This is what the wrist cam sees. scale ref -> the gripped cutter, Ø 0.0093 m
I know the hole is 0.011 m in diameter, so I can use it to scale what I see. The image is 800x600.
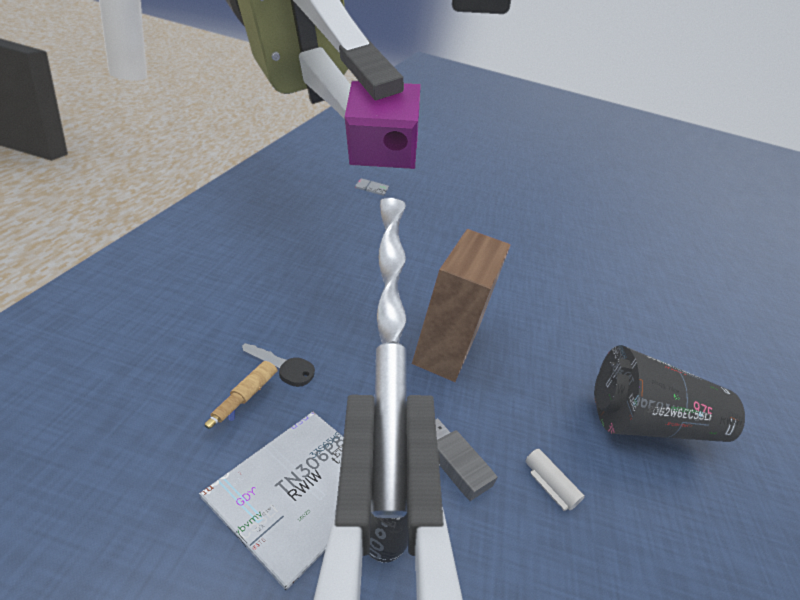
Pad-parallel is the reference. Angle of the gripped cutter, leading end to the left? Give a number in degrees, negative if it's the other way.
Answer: 0
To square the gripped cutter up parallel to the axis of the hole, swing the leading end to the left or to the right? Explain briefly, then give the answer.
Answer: Leading end at [392, 202]
50 mm back along its center line: [391, 323]
If it were straight, that would be at [380, 322]
The difference has a component of 11.2 px to the right
At about 3.18 px/mm, that's 11.2 / 3.18 = 3.5 mm
Its back end leans asin(3.5 / 50) = 4° that way, so its leading end points to the left
Answer: Right
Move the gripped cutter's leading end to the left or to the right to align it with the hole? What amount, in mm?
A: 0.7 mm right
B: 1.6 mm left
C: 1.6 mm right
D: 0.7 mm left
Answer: B
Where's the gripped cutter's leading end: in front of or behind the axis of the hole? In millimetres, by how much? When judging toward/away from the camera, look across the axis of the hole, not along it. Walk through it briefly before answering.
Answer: Leading end at [392, 202], hole at [395, 141]
Gap along the axis ≈ 48.8 mm
Pushed straight in, it lands at [401, 115]
Its miss has a component of 26.6 px toward the viewer
Scale that way ≈ 1.89 px/mm
Offset = 26.6 / 1.89 = 14.1 mm
Answer: 14.1 mm in front
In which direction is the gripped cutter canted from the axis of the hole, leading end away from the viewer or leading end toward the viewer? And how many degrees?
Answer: 1° toward
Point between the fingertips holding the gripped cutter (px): [390, 411]
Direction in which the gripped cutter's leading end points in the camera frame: [0.00, -0.87, 0.50]
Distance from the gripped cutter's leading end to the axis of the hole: 14.2 mm
